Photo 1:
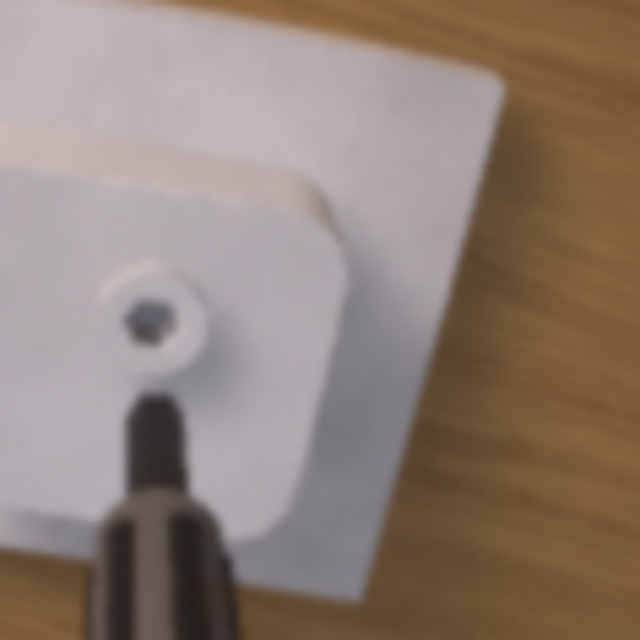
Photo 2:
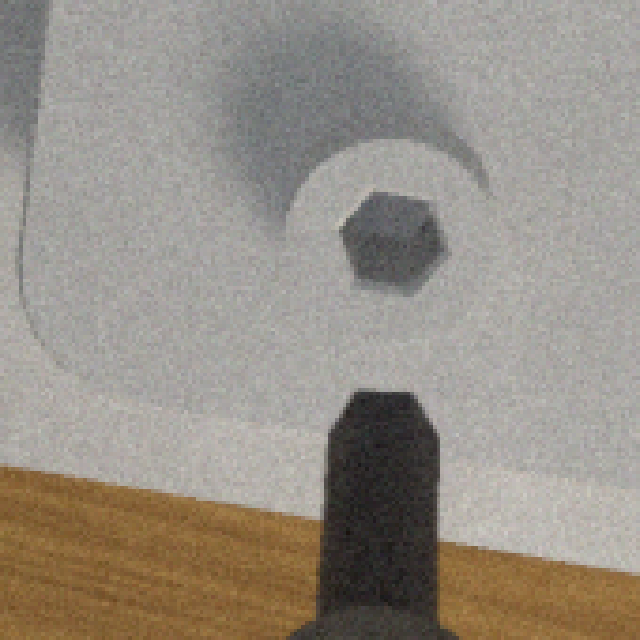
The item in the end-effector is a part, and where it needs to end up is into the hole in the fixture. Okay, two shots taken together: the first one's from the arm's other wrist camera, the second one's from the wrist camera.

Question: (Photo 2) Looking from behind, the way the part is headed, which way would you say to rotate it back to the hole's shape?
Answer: Clockwise.
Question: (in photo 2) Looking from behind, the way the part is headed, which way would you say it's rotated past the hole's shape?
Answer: Counterclockwise.
